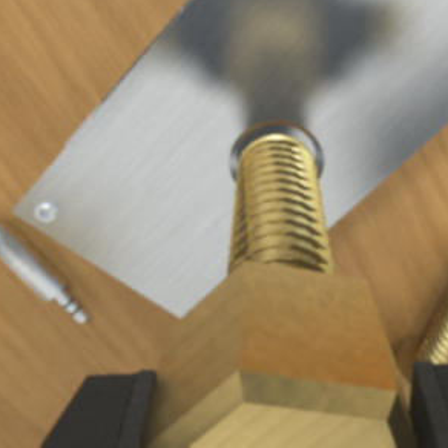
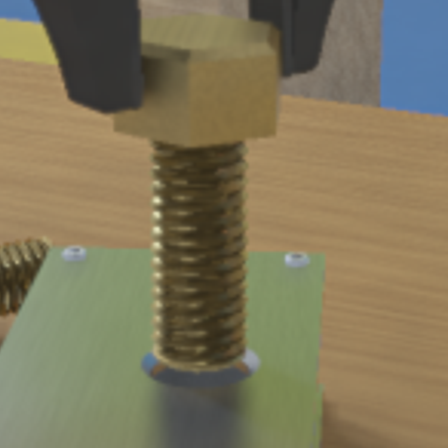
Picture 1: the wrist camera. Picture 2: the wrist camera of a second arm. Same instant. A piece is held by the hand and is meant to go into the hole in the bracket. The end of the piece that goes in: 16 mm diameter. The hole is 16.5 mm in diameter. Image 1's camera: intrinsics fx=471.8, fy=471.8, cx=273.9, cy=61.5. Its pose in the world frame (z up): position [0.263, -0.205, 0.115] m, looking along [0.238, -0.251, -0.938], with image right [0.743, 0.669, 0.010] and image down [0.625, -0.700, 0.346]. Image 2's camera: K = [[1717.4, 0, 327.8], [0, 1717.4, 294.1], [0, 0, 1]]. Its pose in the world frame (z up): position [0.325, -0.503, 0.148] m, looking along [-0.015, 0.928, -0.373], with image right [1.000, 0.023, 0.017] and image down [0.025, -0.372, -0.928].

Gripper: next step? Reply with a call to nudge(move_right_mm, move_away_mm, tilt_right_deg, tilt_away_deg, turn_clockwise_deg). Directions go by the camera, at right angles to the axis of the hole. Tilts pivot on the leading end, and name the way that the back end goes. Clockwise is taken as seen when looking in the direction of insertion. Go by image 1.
nudge(0.0, 0.1, 0, 0, 0)
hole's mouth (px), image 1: (276, 163)
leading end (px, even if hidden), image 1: (276, 167)
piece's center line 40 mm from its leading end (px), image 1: (283, 349)
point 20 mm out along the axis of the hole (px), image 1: (278, 229)
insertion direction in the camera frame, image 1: [-0.01, -0.35, 0.94]
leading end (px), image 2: (200, 354)
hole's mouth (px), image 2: (200, 363)
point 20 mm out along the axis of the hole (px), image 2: (199, 250)
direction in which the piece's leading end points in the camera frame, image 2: [-0.02, 0.93, 0.37]
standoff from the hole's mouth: 1.6 mm
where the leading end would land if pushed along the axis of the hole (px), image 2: (200, 363)
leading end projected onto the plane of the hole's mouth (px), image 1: (276, 162)

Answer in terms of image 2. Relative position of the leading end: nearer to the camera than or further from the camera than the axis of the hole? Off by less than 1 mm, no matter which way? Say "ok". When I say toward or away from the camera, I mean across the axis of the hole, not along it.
ok
